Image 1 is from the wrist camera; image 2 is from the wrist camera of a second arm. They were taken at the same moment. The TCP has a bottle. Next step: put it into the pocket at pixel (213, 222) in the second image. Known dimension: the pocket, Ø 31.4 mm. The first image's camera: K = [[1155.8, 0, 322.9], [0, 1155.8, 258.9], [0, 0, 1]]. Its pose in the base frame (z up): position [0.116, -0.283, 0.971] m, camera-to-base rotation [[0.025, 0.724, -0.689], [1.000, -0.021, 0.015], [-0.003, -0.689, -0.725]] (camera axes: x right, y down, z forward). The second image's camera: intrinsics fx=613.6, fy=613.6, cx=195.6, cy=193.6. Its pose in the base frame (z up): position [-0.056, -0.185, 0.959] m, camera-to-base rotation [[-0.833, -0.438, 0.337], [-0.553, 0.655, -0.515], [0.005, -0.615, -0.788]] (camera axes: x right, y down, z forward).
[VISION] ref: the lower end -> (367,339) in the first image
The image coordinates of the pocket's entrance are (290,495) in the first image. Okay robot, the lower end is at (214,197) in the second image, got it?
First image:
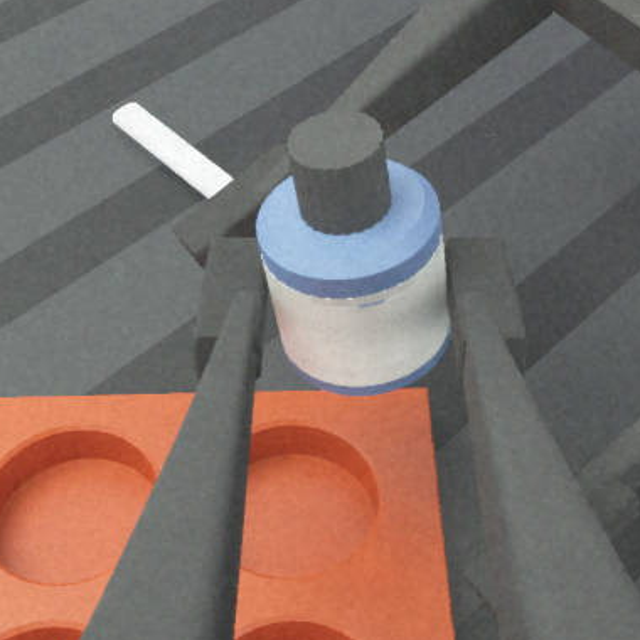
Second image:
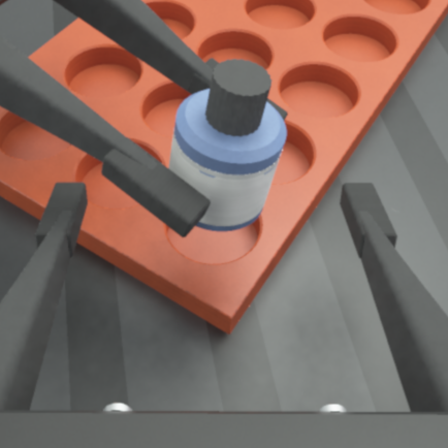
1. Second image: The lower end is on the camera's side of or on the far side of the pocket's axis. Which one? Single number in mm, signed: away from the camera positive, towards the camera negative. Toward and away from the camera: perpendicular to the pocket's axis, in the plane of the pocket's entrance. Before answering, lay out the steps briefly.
The second image: lower end at (214,197), pocket at (213,222)
The first image: lower end at (367,339), pocket at (290,495)
Let g be the gap along the axis, d the offset away from the second image's camera, and s the offset to the right in the second image
s ≈ 0.1 mm
In the second image it looks 6.7 mm out along the axis: 0.58 g + 0.82 d = 6.7
In the first image it looks 24.0 mm out along the axis: 0.53 g - 0.41 d + 0.74 s = 24.0
Solving: g = 33.3 mm, d = -15.4 mm
Final answer: -15.4
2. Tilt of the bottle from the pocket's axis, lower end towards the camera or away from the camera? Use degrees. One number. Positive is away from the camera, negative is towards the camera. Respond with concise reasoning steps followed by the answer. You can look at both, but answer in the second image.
Lower end at (214,197)
30 mm back along its center line: (233,113)
If it were straight, that would be at (218,119)
The difference has a component of 7.4 px away from the camera
At about 3.01 px/mm, that's 7.4 / 3.01 = 2.5 mm
Its rear end leans asin(2.5 / 30) = 5° that way, so its lower end points towards the camera
Final answer: -5
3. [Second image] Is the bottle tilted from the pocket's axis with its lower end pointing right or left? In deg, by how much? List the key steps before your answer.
Lower end at (214,197)
30 mm back along its center line: (233,113)
If it were straight, that would be at (218,119)
The difference has a component of 15.6 px right
At about 4.24 px/mm, that's 15.6 / 4.24 = 3.7 mm
Its rear end leans asin(3.7 / 30) = 7° that way, so its lower end points left
Final answer: 7° left
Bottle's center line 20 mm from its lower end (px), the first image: (352,249)
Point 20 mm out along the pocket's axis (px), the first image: (287,429)
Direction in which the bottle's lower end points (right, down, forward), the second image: [-0.13, 0.67, 0.73]
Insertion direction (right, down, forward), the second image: [0.00, 0.62, 0.79]
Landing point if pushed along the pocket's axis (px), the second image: (211,261)
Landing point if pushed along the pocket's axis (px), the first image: (363,456)
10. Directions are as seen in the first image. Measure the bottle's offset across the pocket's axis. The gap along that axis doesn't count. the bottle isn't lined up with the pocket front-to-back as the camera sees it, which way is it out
back, away from the camera
